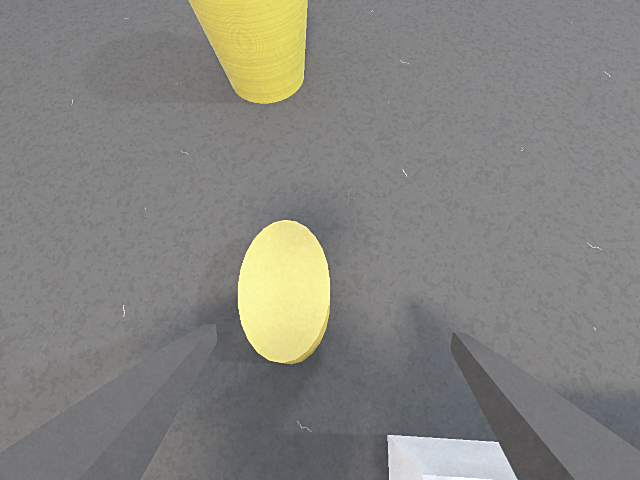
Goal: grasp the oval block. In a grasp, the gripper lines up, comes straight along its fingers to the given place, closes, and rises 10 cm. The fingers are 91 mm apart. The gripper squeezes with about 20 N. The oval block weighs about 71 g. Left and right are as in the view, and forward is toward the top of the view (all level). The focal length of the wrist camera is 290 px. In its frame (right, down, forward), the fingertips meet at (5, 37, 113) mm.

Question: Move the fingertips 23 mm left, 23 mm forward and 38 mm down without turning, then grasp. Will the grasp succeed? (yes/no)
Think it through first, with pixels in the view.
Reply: Open fingertips: (207, 297) and (373, 302)
Their height above the table: 14 mm
Way in: clear.
The fingers overlap it by 26 mm from their tips.
Width at the pads: 44 mm
Once gripped, the pads press on it head-on.
Weight: about 71 g
Center of mass: (288, 291)
The pads can hold that.
Answer: yes

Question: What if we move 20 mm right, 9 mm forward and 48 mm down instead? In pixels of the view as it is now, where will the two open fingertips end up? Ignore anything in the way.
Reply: (286, 324) and (453, 330)

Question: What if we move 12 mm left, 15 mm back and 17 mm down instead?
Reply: (198, 373) and (412, 382)

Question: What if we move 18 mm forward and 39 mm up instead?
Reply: (179, 254) and (490, 260)

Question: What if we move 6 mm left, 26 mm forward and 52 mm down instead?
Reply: (244, 297) and (398, 302)

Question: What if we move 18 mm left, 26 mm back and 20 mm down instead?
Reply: (183, 401) and (400, 411)

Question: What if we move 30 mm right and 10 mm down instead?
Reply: (294, 334) and (515, 342)

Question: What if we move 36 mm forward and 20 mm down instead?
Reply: (241, 262) and (422, 267)
